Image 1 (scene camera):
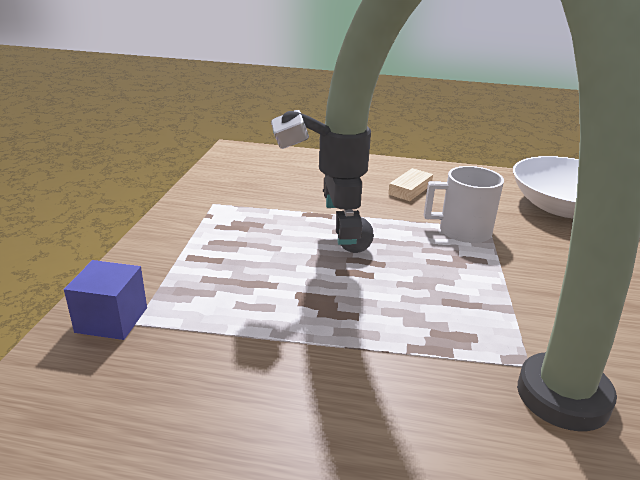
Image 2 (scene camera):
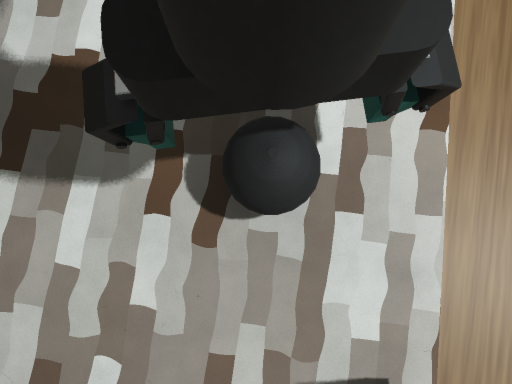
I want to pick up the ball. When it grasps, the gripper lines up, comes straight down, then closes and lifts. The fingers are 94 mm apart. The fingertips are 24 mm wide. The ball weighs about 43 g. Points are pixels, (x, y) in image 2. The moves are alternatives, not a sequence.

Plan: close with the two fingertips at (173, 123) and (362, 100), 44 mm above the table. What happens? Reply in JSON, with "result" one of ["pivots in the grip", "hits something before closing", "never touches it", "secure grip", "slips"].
{"result": "slips"}

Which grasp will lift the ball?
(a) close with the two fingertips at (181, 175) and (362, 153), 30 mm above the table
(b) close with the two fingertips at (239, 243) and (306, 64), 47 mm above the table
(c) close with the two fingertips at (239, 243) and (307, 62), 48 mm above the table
(a)
